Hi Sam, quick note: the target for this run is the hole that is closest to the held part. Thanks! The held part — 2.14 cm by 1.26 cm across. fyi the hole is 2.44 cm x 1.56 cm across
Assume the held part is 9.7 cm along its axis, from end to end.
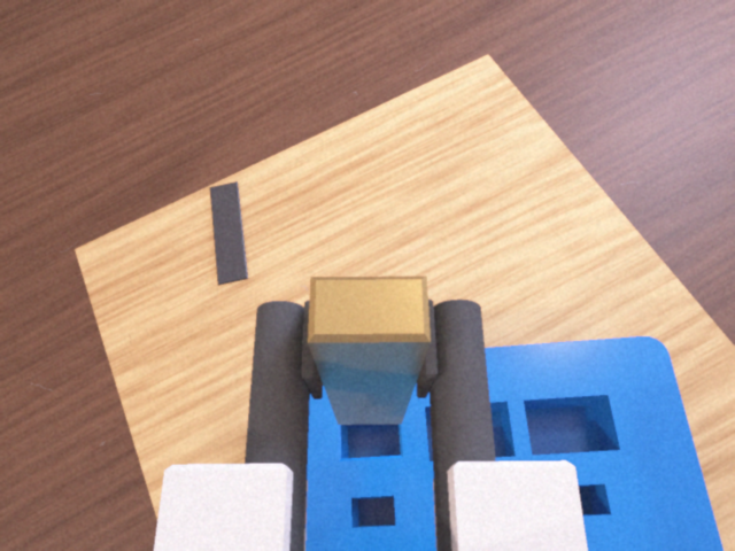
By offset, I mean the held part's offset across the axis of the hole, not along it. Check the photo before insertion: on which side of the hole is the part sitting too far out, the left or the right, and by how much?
The right, 4.2 mm
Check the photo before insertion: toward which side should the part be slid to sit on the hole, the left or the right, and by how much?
The left, 4.2 mm
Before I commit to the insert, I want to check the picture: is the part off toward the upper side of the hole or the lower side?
It's off toward the upper side in the picture.
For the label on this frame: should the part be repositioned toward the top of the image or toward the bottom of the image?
Bottom
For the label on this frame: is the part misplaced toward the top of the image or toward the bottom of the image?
Top
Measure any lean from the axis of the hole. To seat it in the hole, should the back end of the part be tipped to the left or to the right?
left
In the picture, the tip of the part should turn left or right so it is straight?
right
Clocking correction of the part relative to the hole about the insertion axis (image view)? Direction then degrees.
CCW 2 deg
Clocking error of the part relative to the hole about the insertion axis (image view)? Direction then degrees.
CW 2 deg
